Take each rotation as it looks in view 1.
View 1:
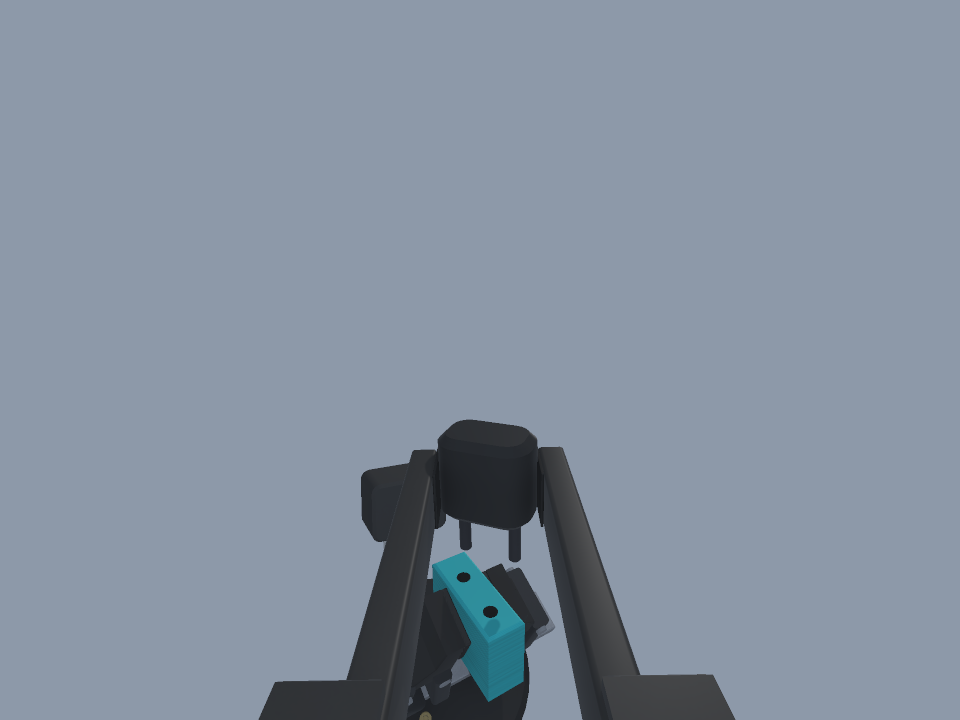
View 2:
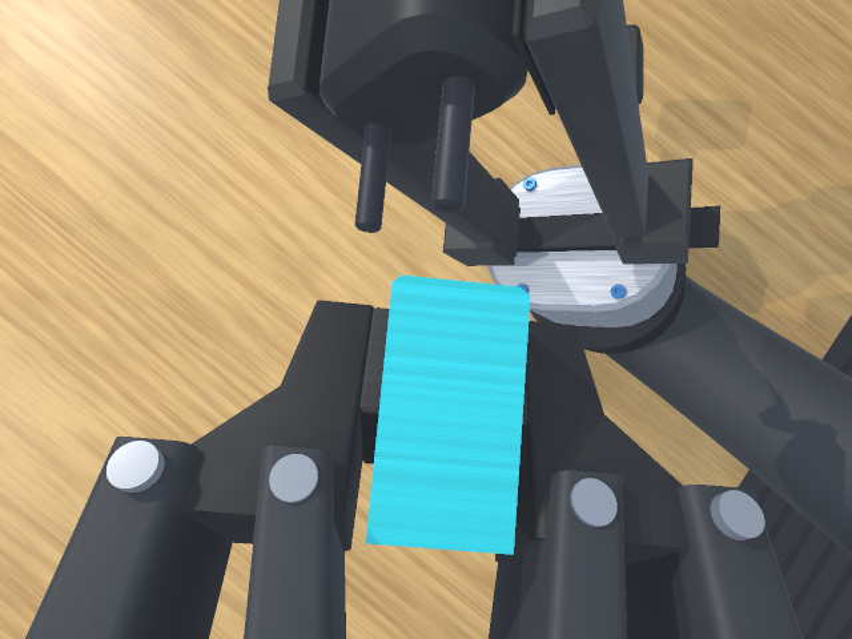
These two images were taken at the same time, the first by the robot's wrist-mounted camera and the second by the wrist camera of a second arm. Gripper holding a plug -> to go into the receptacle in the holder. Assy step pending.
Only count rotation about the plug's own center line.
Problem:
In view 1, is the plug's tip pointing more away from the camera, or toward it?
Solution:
away
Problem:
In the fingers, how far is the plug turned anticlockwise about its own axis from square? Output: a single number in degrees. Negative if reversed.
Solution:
-22
